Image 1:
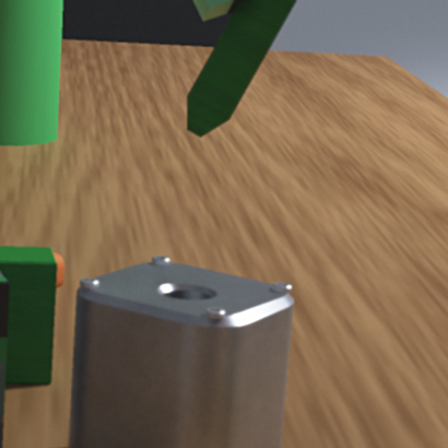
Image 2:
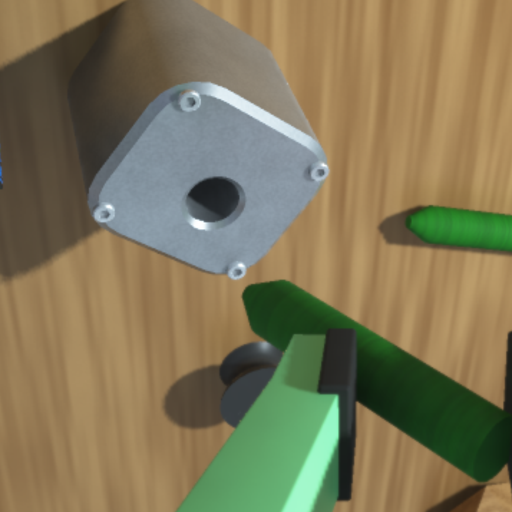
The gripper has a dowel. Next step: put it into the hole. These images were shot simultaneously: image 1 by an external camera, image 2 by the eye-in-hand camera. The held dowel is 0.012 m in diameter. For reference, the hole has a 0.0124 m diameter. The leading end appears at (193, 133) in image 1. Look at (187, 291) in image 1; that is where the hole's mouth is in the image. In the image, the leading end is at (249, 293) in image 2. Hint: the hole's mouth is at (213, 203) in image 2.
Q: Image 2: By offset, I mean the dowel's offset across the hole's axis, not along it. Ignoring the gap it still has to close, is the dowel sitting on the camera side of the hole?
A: Yes
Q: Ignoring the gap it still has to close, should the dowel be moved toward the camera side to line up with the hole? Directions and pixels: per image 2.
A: No
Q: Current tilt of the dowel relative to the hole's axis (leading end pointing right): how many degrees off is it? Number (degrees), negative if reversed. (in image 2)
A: -27
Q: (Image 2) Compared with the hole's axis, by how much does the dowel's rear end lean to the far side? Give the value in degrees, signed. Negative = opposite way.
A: 0
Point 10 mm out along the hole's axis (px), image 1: (189, 252)
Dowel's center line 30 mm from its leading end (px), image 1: (254, 25)
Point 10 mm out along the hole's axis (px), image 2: (222, 229)
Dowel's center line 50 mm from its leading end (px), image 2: (439, 412)
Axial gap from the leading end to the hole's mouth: 38.7 mm
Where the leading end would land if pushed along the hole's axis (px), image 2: (210, 184)
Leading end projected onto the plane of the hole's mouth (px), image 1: (183, 286)
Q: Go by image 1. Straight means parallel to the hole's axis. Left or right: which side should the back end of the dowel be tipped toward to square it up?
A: Left
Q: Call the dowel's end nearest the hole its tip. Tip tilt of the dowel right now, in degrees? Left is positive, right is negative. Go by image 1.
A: +25°
